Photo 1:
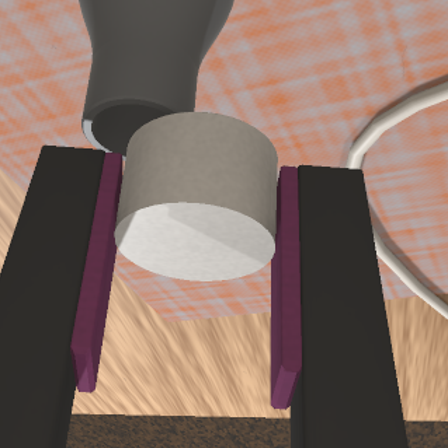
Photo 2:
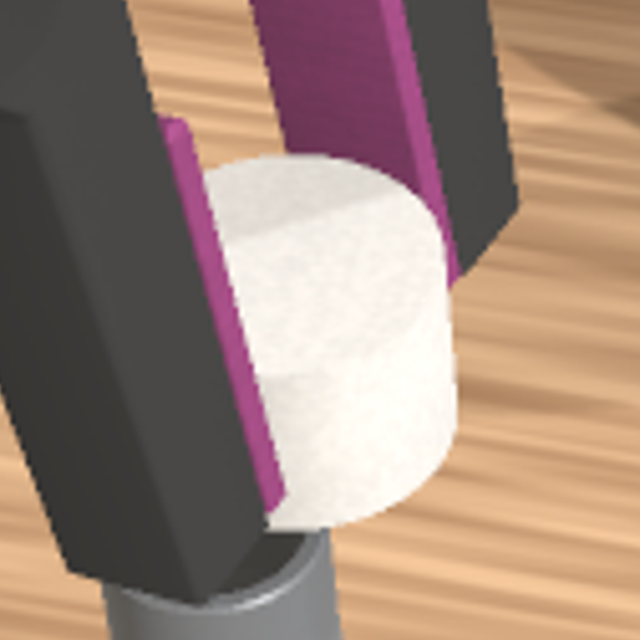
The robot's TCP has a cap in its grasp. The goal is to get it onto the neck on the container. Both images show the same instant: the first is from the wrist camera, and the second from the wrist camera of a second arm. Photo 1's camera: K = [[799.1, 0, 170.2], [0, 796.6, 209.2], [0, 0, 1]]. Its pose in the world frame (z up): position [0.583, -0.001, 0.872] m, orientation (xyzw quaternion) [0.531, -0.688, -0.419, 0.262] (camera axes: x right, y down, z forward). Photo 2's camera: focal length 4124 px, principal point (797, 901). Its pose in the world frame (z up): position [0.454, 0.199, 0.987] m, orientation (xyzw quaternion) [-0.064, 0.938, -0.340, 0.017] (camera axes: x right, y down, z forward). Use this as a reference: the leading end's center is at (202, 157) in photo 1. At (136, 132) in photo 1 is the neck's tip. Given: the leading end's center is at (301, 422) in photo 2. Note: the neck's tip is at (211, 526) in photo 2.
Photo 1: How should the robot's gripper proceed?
Move the cap 8 mm to the left and 1 mm toward the viewer. Then push it straight on.
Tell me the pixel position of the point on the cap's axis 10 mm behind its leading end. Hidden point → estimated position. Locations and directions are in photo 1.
(195, 226)
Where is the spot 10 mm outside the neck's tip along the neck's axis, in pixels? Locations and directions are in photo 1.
(127, 200)
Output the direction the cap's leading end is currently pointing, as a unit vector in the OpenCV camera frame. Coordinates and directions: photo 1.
[0.09, -0.85, 0.52]
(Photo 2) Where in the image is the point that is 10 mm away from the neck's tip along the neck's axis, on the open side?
(193, 401)
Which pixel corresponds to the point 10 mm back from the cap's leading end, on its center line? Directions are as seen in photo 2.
(286, 296)
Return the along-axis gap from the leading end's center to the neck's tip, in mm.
2 mm
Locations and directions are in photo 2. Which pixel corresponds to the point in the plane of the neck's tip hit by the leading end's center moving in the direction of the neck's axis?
(304, 445)
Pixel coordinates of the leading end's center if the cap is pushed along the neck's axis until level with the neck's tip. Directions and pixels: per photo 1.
(203, 144)
